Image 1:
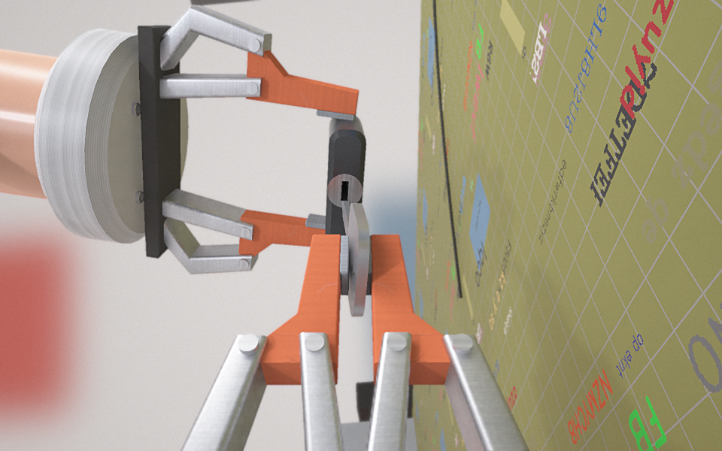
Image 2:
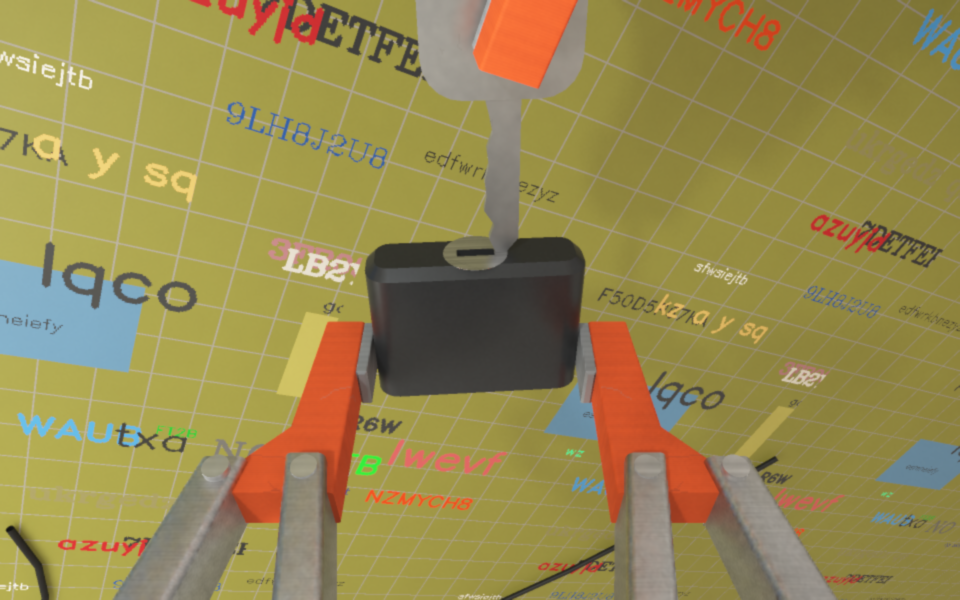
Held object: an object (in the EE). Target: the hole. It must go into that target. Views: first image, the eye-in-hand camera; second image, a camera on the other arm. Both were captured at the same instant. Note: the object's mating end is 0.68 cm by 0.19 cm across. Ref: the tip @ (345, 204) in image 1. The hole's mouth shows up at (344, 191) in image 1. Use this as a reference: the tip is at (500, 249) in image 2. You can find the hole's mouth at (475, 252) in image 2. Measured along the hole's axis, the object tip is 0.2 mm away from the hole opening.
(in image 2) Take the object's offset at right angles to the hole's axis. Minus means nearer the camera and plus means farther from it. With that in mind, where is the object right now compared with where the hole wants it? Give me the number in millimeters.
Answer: +1 mm
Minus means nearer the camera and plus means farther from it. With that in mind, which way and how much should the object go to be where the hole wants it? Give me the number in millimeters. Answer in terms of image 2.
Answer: -1 mm
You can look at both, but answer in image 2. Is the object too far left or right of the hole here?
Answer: right
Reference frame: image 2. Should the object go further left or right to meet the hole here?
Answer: left
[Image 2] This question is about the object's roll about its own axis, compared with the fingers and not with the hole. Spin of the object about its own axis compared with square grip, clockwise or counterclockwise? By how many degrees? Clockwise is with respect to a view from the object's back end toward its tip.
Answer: 4.1 deg clockwise
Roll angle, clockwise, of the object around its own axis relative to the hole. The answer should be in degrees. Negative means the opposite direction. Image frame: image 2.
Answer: +0.3
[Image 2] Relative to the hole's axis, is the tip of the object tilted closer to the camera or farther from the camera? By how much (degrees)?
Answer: 2.8 deg closer
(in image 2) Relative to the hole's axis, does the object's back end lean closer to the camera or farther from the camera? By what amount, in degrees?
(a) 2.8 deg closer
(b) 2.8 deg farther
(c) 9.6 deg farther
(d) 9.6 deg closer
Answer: b
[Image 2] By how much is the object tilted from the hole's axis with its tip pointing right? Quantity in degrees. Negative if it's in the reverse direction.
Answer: +0.4
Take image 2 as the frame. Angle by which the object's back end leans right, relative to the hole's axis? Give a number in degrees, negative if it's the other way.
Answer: -0.4
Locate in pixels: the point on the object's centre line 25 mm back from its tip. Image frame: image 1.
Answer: (350, 231)
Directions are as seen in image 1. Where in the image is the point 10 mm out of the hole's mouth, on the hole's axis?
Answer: (345, 200)
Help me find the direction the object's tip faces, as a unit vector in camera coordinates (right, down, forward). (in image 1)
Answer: [-0.10, -0.39, 0.92]
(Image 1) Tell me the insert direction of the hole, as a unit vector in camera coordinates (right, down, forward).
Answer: [-0.05, -0.39, 0.92]
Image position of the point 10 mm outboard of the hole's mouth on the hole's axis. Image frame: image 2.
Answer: (474, 207)
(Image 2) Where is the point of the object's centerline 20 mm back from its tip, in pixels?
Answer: (501, 153)
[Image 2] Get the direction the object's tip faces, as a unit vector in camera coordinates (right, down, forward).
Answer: [0.01, 0.84, 0.55]
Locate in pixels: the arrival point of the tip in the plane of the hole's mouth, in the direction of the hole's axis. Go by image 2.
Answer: (500, 250)
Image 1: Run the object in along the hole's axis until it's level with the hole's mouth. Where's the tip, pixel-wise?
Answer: (345, 204)
